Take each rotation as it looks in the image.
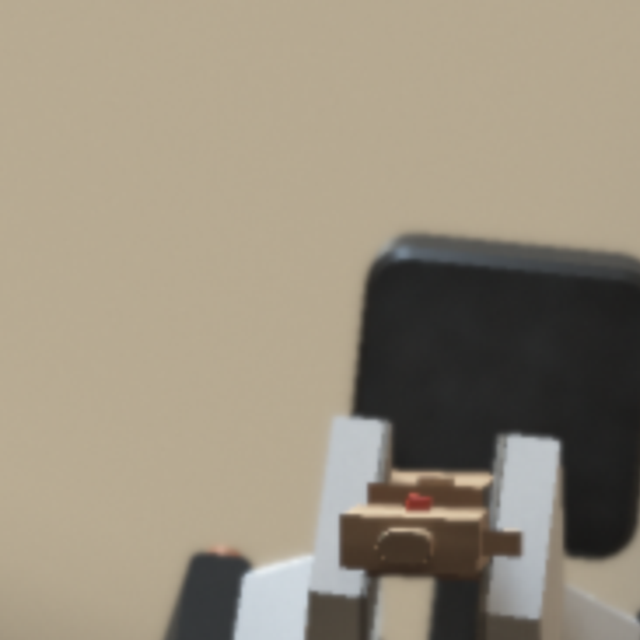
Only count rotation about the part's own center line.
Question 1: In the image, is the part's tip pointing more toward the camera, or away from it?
toward
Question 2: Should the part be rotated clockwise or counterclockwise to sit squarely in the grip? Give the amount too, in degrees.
clockwise, 5°
